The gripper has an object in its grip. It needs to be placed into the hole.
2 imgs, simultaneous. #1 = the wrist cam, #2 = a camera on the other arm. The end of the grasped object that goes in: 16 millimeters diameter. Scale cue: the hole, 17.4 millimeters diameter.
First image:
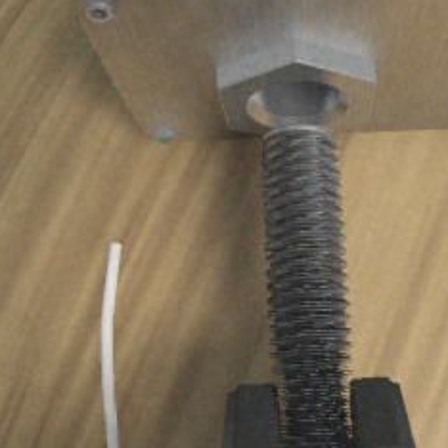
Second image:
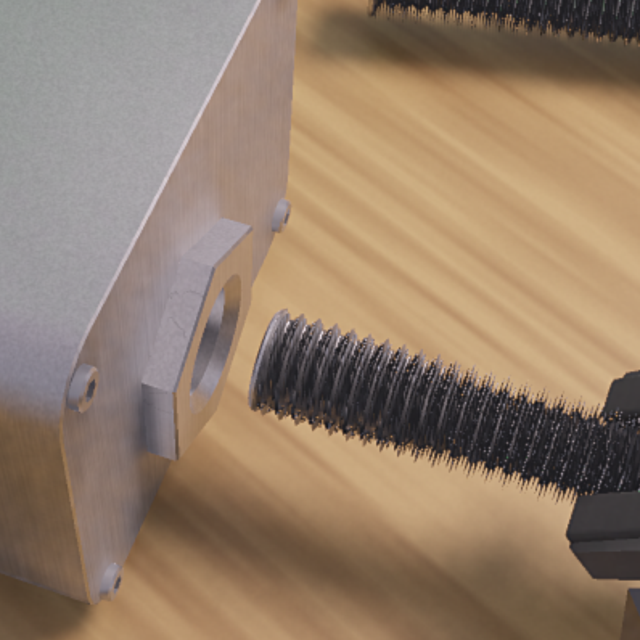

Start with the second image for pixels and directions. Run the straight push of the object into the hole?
Yes. It's lined up and straight, so push it straight in.
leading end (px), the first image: (299, 139)
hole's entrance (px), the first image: (297, 106)
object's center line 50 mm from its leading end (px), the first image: (314, 393)
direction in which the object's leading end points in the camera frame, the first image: [-0.07, -0.94, 0.34]
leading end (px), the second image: (265, 359)
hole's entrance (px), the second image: (216, 344)
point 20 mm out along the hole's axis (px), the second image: (345, 384)
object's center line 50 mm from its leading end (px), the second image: (603, 462)
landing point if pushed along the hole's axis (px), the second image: (216, 344)
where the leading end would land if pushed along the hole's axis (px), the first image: (297, 106)

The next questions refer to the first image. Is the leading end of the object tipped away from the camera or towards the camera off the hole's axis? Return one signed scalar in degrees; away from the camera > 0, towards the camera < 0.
0
